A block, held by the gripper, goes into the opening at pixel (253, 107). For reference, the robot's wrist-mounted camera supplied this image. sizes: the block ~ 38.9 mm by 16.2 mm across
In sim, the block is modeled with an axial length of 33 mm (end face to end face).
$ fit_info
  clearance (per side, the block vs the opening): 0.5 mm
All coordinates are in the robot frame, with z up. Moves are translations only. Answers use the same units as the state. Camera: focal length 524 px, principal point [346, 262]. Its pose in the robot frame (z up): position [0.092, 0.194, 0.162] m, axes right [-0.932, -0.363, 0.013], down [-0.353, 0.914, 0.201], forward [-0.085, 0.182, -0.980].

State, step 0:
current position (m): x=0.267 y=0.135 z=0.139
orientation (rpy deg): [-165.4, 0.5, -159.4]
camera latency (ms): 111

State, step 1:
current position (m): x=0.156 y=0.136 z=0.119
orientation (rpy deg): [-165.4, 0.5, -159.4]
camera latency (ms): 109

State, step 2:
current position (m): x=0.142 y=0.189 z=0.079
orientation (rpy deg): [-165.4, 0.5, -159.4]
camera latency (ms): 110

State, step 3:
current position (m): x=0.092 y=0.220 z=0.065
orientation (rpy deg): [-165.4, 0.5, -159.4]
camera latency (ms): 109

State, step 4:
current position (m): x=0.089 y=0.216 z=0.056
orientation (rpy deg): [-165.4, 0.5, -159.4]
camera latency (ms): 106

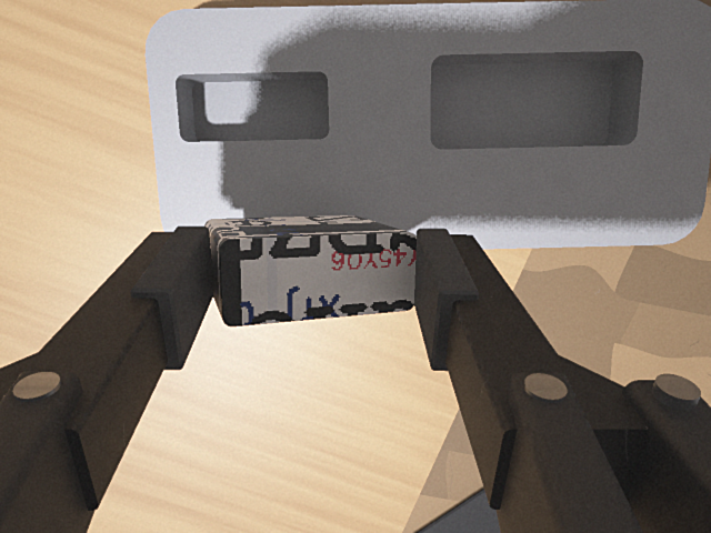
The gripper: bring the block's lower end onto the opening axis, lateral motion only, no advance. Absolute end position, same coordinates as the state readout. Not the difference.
x=0.111 y=0.186 z=0.056

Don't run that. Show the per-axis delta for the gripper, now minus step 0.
x=-0.178 y=0.081 z=-0.083
